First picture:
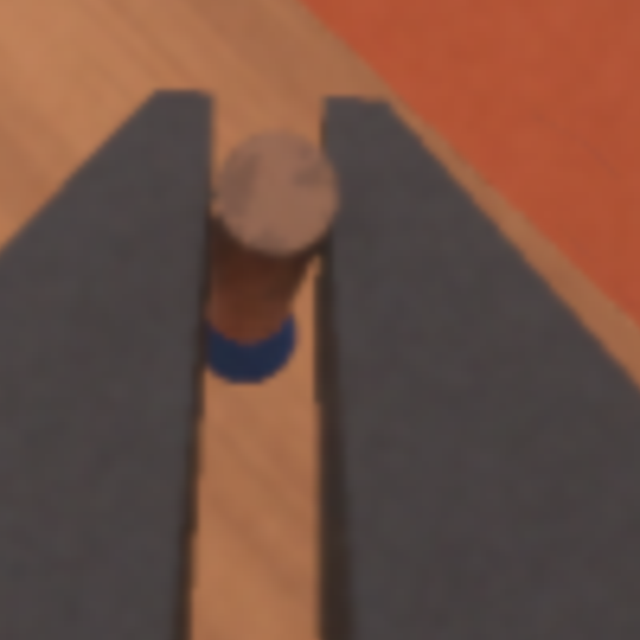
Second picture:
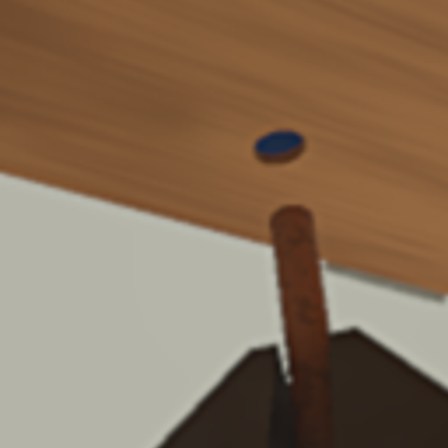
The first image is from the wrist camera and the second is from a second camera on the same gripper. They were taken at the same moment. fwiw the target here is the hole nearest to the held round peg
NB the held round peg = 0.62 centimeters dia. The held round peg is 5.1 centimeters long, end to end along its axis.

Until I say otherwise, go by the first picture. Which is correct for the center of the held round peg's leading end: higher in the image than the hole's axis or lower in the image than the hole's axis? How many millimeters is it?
1.2 mm lower

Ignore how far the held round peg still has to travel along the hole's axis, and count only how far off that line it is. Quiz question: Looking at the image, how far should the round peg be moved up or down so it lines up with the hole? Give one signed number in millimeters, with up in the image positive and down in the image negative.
+1.2 mm

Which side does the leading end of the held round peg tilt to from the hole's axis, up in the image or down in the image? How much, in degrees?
10° up

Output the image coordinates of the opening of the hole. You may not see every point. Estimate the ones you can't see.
(244,331)

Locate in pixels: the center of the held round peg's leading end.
(247,297)

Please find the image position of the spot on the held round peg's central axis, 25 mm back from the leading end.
(259,253)

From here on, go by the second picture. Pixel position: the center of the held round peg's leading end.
(291,220)

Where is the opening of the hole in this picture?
(279,148)

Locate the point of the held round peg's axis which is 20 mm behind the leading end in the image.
(306,331)

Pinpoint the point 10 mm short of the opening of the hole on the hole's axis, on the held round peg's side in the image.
(290,203)

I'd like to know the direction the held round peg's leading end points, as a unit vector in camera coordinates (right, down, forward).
[-0.09, -0.73, 0.68]

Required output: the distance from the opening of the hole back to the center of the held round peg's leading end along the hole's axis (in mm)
13.8

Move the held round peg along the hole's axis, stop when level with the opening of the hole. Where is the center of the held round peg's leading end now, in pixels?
(276,143)

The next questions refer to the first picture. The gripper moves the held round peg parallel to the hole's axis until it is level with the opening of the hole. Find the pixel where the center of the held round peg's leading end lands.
(247,347)
